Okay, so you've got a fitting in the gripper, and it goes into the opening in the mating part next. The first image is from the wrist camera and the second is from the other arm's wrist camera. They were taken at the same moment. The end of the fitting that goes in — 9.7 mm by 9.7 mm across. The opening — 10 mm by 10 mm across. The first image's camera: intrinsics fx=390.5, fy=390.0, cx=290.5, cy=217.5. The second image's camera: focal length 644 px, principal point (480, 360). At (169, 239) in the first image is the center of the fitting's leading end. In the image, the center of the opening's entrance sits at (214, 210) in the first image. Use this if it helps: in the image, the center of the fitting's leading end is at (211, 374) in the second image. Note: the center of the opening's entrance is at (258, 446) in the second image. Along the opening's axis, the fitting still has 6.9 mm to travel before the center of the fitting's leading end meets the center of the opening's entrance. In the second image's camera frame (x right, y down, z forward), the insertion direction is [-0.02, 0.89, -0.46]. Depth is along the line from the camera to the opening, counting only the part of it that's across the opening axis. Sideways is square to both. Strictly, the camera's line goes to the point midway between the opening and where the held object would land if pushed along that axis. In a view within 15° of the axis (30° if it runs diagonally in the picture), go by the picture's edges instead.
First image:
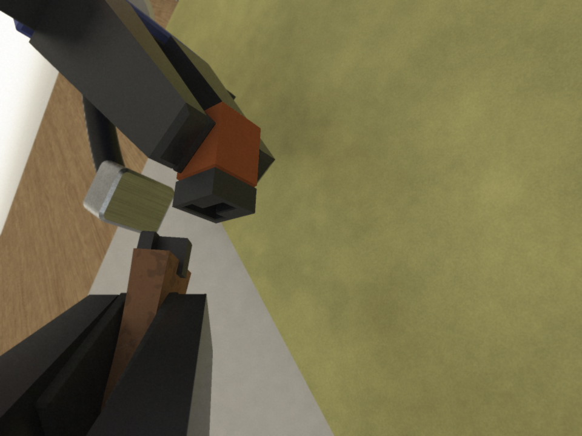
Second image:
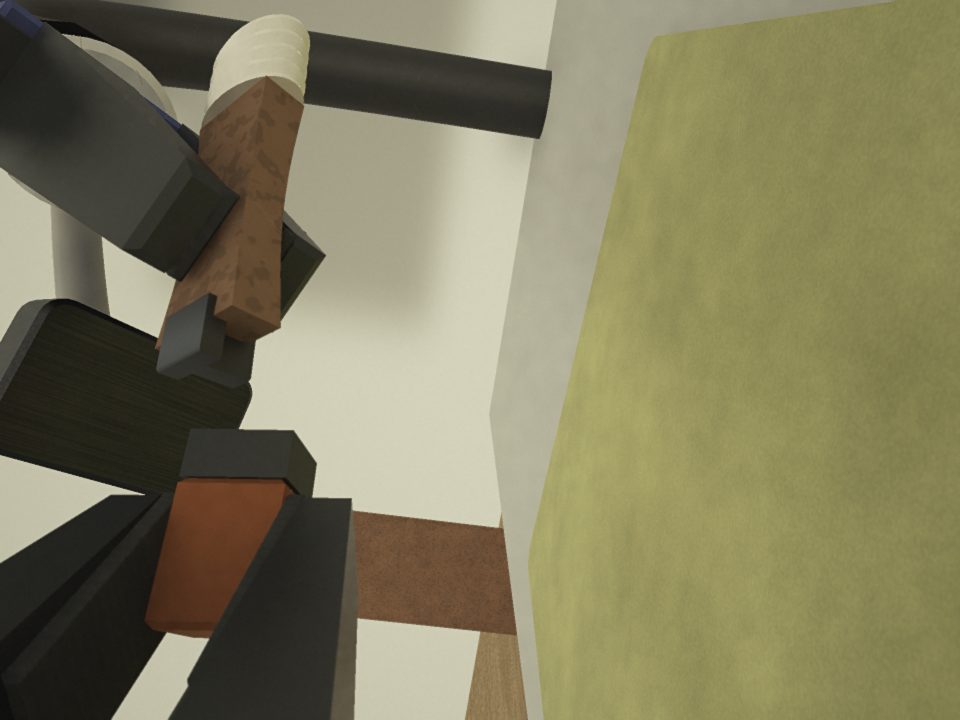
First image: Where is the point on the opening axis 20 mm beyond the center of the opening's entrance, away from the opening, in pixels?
(204, 297)

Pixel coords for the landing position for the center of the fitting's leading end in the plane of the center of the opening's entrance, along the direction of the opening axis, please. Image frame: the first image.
(173, 211)

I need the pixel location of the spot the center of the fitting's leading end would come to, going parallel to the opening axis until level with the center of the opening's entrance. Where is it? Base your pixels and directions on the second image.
(199, 423)

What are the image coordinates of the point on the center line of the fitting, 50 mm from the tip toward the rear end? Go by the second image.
(253, 105)

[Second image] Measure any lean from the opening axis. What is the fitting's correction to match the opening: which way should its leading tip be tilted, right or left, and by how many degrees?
Left, 3.6 degrees

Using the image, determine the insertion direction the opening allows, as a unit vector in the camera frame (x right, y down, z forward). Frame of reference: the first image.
[0.03, -0.94, 0.35]

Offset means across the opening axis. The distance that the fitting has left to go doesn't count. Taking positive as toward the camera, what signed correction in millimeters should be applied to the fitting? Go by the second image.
-6.1 mm

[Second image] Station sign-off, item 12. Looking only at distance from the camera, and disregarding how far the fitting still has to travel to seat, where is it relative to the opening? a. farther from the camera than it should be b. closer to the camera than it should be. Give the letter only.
b

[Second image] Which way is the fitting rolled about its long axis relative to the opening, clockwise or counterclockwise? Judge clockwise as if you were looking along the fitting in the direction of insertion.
clockwise

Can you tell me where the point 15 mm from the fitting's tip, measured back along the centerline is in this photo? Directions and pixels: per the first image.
(155, 305)

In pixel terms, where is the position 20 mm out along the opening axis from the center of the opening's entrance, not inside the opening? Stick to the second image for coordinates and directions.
(281, 322)
